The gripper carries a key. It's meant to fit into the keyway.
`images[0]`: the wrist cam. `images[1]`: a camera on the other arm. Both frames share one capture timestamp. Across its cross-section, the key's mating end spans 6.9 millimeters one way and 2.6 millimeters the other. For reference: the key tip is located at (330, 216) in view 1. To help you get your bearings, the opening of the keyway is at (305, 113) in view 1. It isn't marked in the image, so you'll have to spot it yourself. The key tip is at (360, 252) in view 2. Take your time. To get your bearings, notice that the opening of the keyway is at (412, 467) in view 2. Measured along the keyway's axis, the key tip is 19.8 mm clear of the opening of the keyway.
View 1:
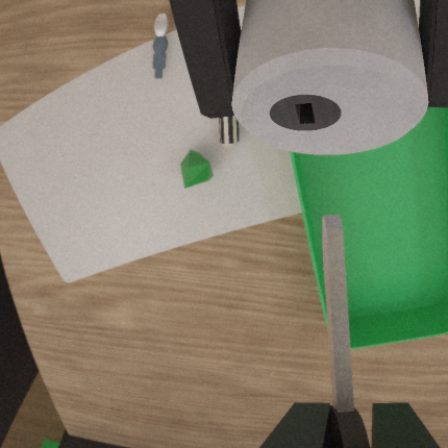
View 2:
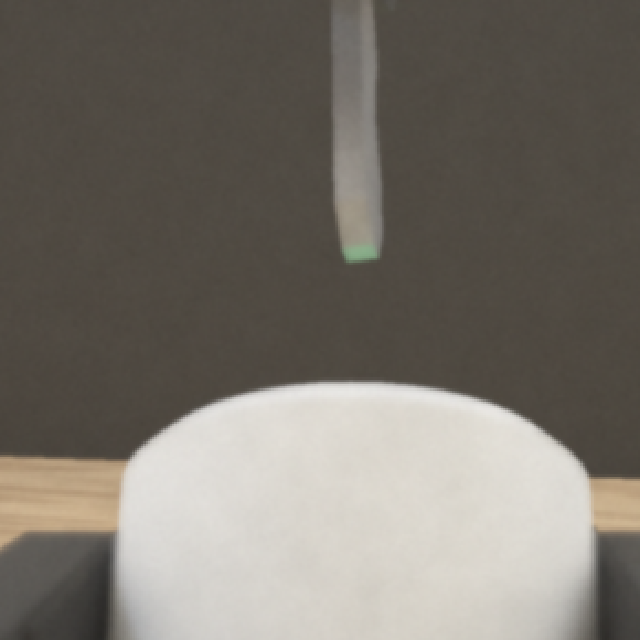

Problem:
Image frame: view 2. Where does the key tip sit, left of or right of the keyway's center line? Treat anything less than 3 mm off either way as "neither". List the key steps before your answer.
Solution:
Tip at (360, 252), keyway at (412, 467)
Gap along the axis ≈ 19.8 mm
Pushed straight in, it lands at (357, 470)
Its miss has a component of 55.5 px left
Scale that way ≈ 12.87 px/mm
Offset = 55.5 / 12.87 = 4.3 mm
Answer: Left

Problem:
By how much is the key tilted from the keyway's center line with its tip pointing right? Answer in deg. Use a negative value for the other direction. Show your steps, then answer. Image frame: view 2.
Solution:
Tip at (360, 252)
20 mm back along its center line: (355, 60)
If it were straight, that would be at (363, 59)
The difference has a component of 7.6 px left
At about 11.3 px/mm, that's 7.6 / 11.3 = 0.7 mm
Its back end leans asin(0.7 / 20) = 2° that way, so its tip points right
Answer: 2

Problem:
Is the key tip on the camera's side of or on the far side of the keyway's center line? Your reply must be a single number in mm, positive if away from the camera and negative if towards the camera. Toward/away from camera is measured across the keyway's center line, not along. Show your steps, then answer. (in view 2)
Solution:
View 2: tip at (360, 252), keyway at (412, 467)
View 1: tip at (330, 216), keyway at (305, 113)
Let g be the gap along the axis, d the offset away from view 2's camera, and s the offset to the right in view 2
s ≈ -4.3 mm
In view 2 it looks 17.9 mm out along the axis: 0.91 g - 0.41 d - 0.01 s = 17.9
In view 1 it looks 16.9 mm out along the axis: 0.85 g + 0.51 d + 0.07 s = 16.9
Solving: g = 19.9 mm, d = 0.6 mm
Answer: 0.6

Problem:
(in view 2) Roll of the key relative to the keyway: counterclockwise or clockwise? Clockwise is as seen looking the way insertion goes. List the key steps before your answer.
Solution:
Across its tip, its midline runs from (345, 254) to (375, 250)
Matched to the keyway, that would run from (344, 253) to (375, 252)
So it's rolled about 11° clockwise
Answer: Clockwise
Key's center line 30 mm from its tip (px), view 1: (342, 400)
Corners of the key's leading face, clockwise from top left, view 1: (323, 215), (339, 214), (337, 218), (322, 218)
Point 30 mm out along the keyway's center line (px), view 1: (305, 278)
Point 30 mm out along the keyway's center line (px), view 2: (412, 147)
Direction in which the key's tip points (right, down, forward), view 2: [0.03, 0.92, -0.40]
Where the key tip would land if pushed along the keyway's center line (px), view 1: (329, 113)
